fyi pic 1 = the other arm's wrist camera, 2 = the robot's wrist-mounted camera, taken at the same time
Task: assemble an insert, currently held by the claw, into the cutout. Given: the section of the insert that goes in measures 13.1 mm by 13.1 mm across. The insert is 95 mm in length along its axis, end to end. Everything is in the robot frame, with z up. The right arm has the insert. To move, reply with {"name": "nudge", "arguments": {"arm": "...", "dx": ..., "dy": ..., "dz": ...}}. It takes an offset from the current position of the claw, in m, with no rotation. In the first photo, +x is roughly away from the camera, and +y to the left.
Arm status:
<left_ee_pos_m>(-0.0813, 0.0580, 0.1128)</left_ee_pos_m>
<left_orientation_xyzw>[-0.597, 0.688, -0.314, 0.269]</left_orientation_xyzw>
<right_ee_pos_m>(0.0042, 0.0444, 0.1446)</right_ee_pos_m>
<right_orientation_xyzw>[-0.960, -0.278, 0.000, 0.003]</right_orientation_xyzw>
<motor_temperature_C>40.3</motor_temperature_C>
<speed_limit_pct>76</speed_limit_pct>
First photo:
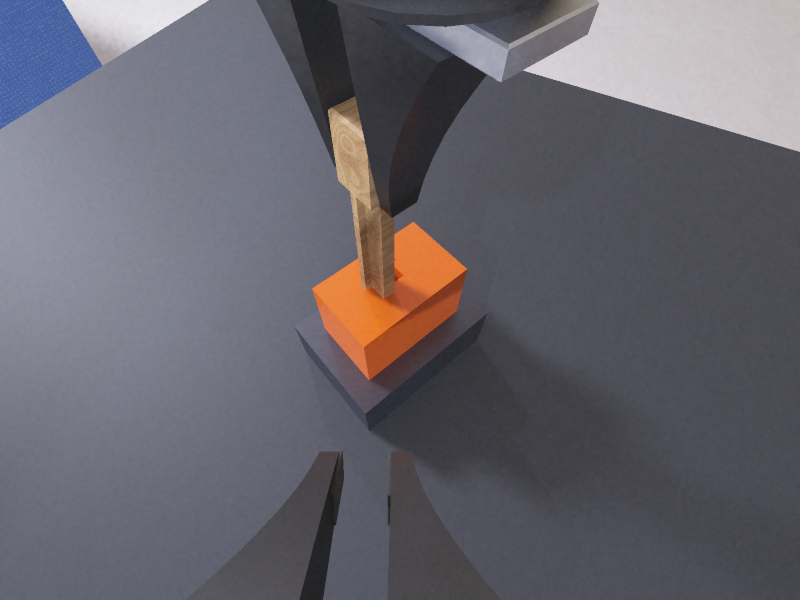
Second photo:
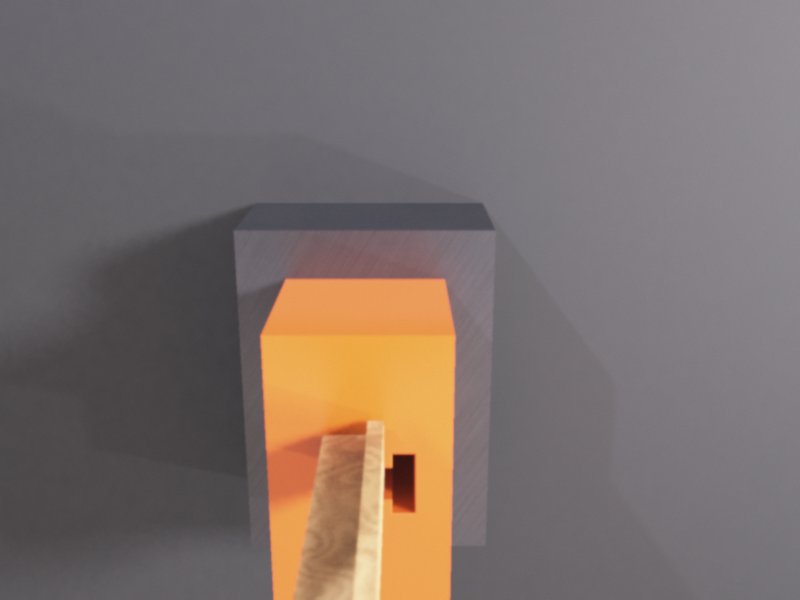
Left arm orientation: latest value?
[-0.597, 0.688, -0.314, 0.269]
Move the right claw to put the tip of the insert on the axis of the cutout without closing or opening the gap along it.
{"name": "nudge", "arguments": {"arm": "right", "dx": 0.0103, "dy": -0.0050, "dz": 0.0000}}
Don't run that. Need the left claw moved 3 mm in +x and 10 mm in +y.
{"name": "nudge", "arguments": {"arm": "left", "dx": 0.0030, "dy": 0.0100, "dz": 0.0000}}
